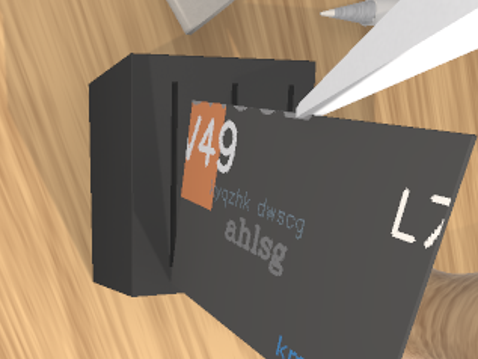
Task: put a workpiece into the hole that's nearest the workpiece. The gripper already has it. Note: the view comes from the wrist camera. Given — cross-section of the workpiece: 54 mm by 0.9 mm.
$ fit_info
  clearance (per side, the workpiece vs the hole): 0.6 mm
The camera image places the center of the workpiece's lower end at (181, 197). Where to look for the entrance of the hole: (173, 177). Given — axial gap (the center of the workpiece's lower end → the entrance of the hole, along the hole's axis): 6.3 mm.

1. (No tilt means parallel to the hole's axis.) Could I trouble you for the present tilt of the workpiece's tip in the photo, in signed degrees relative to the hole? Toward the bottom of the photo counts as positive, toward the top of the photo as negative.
-13.3°

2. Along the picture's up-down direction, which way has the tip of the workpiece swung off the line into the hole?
Upward

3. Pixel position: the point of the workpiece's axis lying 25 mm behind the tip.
(224, 218)

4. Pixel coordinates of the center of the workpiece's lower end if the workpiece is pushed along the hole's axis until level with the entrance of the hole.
(172, 198)

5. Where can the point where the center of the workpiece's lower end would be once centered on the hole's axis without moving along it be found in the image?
(183, 176)
